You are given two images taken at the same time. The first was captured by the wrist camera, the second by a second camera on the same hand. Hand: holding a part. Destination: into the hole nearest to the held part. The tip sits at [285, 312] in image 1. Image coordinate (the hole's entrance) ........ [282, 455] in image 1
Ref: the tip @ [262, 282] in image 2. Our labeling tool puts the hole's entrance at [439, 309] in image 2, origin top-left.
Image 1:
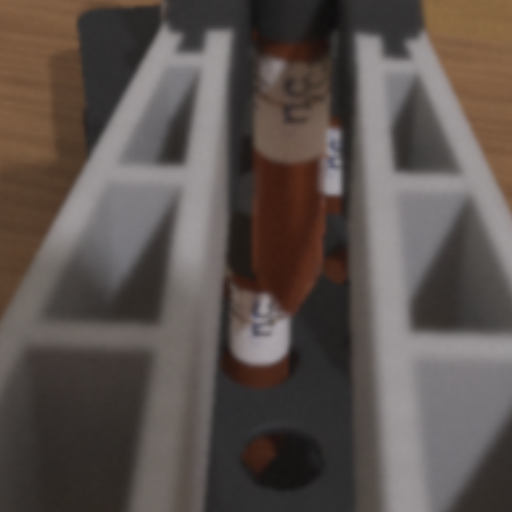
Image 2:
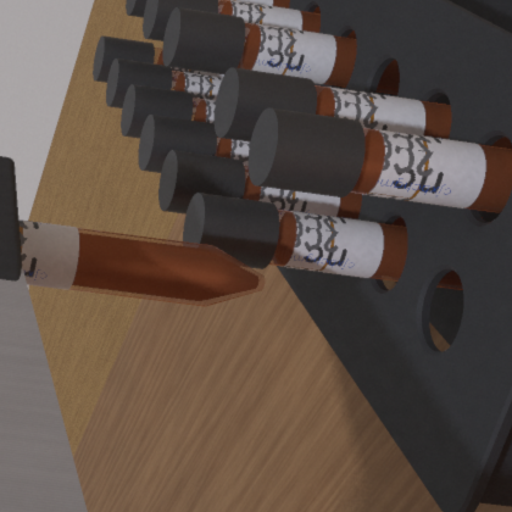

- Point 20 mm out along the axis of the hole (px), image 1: [286, 341]
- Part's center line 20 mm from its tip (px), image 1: [289, 181]
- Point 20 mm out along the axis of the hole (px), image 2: [292, 290]
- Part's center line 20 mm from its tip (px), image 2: [113, 263]
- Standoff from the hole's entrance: 24 mm
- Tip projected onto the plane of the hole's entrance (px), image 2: [435, 305]
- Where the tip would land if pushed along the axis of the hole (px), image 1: [281, 449]
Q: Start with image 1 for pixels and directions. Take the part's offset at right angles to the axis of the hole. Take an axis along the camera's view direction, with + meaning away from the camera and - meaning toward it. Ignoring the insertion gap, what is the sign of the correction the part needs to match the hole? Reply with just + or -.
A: -
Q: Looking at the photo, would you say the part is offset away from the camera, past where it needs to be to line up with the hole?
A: Yes
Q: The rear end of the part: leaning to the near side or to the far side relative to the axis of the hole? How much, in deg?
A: 0°
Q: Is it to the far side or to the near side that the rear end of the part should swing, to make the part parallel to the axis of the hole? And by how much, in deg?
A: 0°
